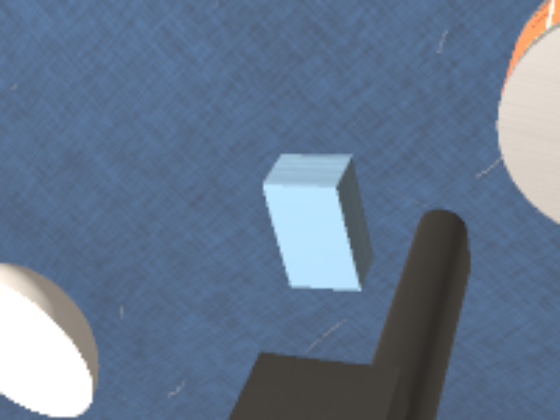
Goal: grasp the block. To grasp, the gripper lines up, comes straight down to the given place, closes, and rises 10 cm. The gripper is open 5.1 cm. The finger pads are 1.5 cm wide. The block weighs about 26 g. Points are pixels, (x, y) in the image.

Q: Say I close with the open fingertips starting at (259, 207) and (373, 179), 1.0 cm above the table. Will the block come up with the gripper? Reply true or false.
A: true
